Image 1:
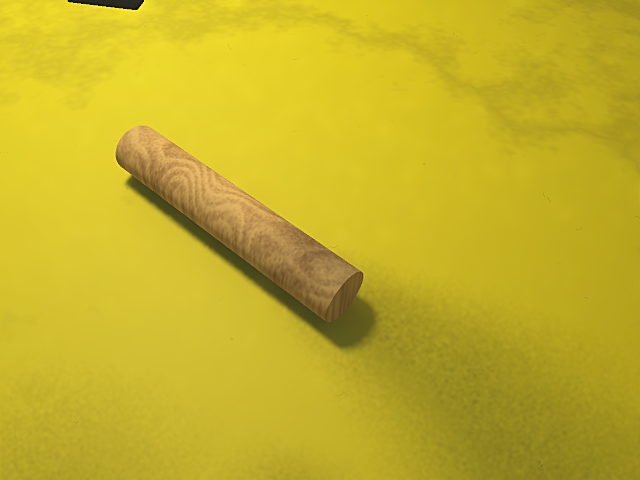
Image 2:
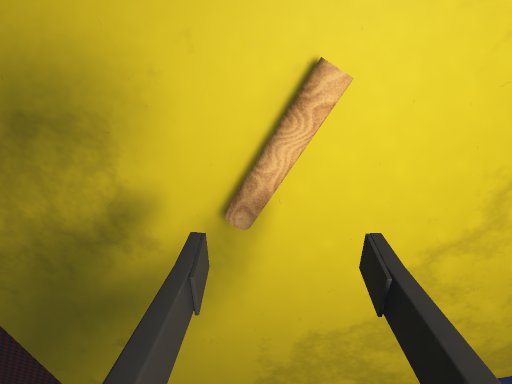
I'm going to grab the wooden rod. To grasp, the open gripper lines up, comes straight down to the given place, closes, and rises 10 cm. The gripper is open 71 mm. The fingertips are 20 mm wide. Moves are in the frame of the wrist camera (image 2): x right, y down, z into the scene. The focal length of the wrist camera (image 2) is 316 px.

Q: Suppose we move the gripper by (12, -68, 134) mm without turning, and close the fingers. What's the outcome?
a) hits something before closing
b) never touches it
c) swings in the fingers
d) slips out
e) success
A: e

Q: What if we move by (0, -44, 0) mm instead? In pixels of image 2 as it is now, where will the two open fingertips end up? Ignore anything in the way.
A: (207, 156) and (361, 156)

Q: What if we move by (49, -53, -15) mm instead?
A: (320, 128) and (493, 128)
